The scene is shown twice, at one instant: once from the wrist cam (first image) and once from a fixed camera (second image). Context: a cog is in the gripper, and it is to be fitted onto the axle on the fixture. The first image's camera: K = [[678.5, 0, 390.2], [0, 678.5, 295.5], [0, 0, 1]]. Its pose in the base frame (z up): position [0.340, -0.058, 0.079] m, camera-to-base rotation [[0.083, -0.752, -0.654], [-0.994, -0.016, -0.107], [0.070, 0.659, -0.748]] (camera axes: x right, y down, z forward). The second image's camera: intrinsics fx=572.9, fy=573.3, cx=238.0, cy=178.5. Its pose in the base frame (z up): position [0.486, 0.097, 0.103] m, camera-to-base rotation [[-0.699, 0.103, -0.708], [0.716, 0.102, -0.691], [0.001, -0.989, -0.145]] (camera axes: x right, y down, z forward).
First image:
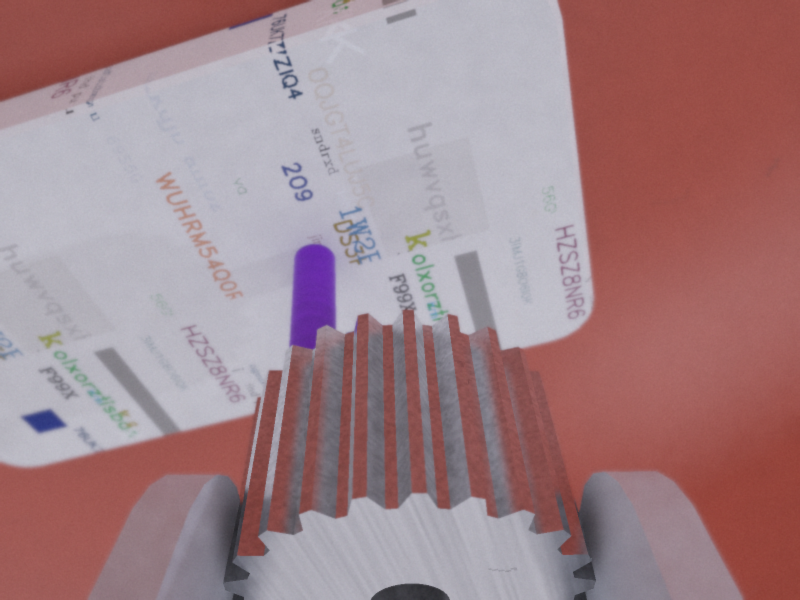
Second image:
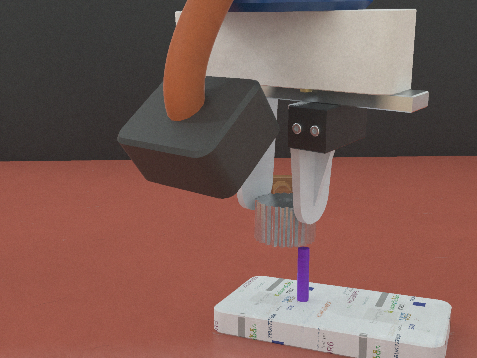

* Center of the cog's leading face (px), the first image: (402, 421)
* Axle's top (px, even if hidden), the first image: (311, 411)
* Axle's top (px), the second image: (303, 247)
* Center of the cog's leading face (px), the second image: (284, 237)
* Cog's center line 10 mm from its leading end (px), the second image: (285, 216)
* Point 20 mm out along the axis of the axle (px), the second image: (304, 204)
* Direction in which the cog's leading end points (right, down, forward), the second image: [-0.01, 0.98, 0.21]
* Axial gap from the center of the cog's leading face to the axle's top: 3.7 mm
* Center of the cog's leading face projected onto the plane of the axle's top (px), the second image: (284, 245)
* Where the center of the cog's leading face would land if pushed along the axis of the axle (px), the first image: (399, 391)

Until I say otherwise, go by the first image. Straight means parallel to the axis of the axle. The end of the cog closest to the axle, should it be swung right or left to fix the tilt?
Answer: It should be swung left.

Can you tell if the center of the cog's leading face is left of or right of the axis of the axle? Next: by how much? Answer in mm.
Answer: 8.8 mm right

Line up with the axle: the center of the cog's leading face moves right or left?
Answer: Left

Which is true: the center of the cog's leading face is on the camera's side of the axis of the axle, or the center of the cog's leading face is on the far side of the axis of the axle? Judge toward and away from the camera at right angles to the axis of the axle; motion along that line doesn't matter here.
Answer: Camera's side

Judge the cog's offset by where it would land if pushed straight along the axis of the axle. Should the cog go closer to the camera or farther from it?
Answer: Farther

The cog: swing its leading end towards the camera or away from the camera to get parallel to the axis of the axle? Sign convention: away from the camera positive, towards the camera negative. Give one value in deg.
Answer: -3

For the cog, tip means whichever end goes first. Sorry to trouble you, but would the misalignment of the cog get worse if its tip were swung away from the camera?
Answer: Yes
